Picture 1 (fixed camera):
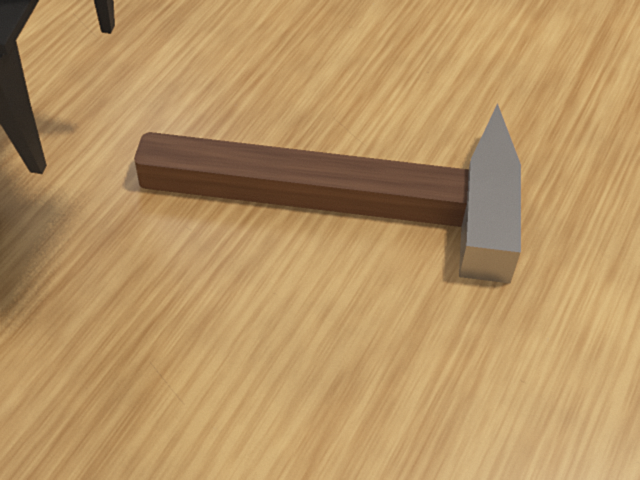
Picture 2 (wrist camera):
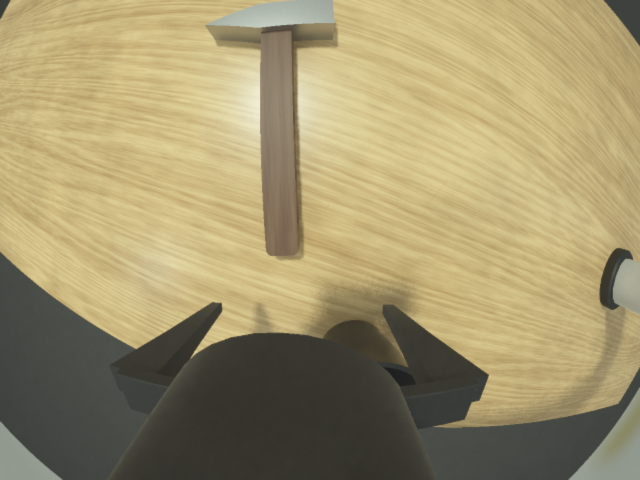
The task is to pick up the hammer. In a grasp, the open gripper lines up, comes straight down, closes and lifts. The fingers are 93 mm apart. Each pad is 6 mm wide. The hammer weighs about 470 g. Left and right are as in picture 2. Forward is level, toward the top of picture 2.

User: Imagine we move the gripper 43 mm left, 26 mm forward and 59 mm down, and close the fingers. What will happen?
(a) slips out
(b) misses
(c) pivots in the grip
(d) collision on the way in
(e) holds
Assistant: c
